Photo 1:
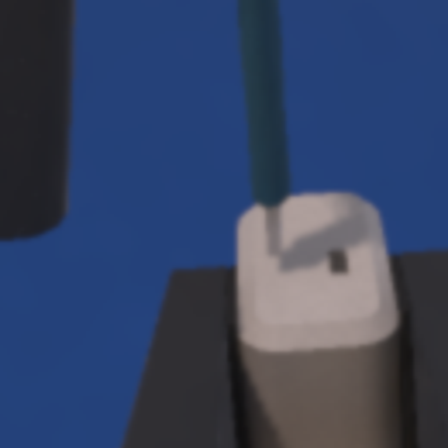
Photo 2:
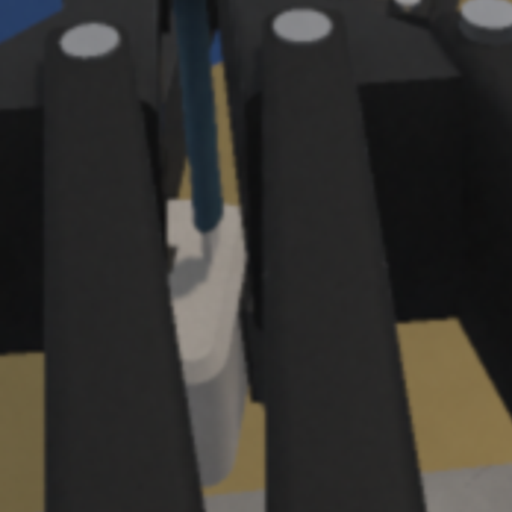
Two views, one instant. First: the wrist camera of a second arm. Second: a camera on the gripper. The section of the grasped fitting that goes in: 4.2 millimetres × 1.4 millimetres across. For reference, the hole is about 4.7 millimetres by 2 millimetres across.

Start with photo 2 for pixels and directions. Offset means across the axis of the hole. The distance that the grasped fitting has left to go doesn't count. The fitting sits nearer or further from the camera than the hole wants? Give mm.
Nearer, 1.8 mm.
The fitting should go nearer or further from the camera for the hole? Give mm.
Further, 1.8 mm.
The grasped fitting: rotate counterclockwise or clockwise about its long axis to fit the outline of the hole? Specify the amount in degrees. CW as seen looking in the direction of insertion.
Hard to tell from this view: probably between 6 degrees clockwise and 23 degrees counterclockwise. I'd look again from closer, or from another side.
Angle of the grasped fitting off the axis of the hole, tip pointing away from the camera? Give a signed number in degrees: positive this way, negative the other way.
-1
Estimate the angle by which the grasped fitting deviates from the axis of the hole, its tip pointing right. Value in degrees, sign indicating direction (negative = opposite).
0
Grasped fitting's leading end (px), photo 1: (275, 246)
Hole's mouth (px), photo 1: (338, 261)
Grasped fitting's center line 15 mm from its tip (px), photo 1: (266, 115)
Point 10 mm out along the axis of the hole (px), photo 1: (333, 176)
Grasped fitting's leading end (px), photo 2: (211, 251)
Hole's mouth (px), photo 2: (168, 259)
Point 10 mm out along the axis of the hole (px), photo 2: (163, 203)
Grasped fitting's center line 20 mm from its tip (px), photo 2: (201, 134)
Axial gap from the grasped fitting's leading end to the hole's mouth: 2.4 mm
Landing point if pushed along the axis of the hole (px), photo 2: (212, 264)
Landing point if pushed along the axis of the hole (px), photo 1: (277, 266)
